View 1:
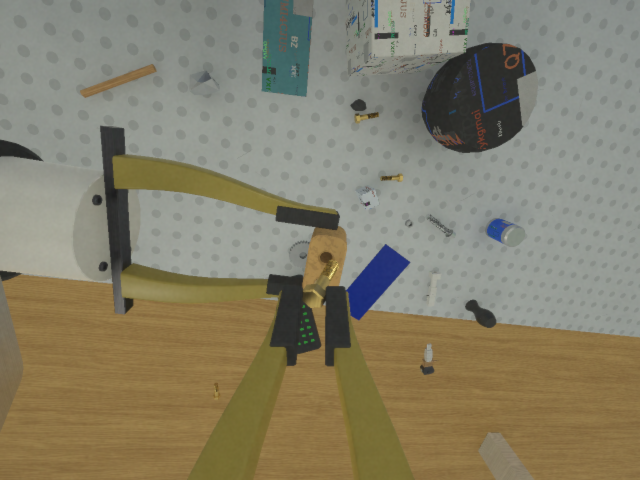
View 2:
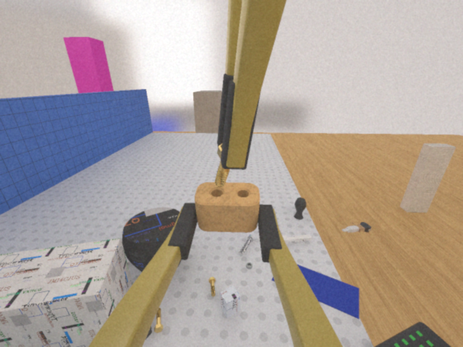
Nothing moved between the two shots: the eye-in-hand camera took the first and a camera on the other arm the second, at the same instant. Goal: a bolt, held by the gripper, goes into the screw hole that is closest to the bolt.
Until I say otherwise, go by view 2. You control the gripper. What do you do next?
Tilt the bolt's back end 11° to the left and 17° further from the camera, pivoting on its tip. Shift the bolt 1.8 mm to the left and 3.9 mm nearer to the camera. Then slide it straight in.
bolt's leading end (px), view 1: [333, 264]
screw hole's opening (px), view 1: [326, 258]
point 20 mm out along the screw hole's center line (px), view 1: [323, 276]
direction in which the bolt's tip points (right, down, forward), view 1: [0.37, -0.47, 0.80]
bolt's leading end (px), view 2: [219, 183]
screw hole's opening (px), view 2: [216, 191]
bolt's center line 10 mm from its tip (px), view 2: [223, 172]
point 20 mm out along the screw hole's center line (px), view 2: [215, 160]
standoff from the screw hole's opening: 2.7 mm
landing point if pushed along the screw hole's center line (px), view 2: [219, 187]
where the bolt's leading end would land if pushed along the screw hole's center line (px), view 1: [333, 262]
